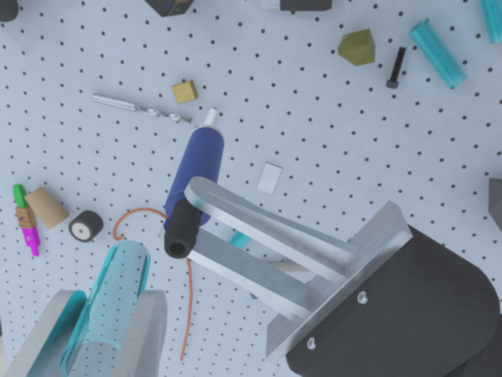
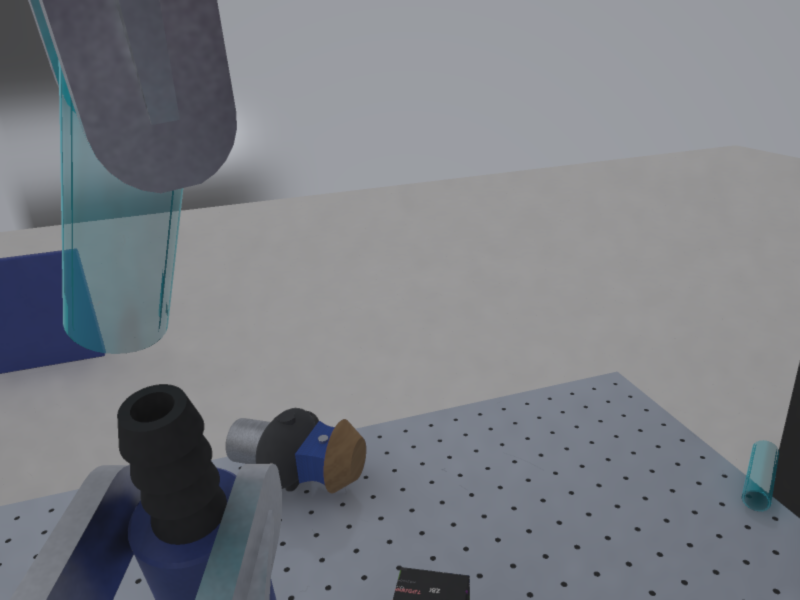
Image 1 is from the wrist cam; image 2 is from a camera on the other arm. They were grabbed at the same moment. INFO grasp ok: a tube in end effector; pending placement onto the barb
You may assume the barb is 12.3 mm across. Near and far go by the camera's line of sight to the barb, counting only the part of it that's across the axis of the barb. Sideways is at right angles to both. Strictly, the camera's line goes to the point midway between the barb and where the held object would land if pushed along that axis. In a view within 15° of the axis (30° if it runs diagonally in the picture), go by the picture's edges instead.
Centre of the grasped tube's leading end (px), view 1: (128, 259)
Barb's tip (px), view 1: (177, 249)
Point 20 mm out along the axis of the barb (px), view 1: (165, 290)
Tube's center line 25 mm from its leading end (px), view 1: (116, 298)
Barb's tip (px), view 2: (152, 406)
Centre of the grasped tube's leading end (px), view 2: (117, 321)
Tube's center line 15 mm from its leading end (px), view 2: (121, 244)
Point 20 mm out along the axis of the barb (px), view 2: (112, 293)
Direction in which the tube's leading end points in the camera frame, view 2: [-0.30, 0.77, 0.56]
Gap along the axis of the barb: 5.2 mm
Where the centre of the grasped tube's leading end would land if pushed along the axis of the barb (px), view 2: (126, 347)
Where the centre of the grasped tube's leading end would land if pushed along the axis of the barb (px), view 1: (133, 249)
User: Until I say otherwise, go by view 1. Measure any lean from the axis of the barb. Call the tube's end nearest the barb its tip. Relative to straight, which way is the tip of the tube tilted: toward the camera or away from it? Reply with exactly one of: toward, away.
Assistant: away
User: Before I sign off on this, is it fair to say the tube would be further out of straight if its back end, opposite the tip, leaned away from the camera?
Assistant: No
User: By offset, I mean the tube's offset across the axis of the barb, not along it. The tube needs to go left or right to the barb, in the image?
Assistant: Right
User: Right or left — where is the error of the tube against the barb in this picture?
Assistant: Left
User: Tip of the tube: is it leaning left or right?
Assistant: Left.
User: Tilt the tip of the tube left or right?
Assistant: Right
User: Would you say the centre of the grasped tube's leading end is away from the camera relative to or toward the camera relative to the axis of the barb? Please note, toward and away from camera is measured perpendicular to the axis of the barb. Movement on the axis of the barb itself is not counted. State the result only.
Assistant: Away
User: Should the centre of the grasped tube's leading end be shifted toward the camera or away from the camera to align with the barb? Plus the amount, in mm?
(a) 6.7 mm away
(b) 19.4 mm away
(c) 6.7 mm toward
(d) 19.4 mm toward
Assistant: c
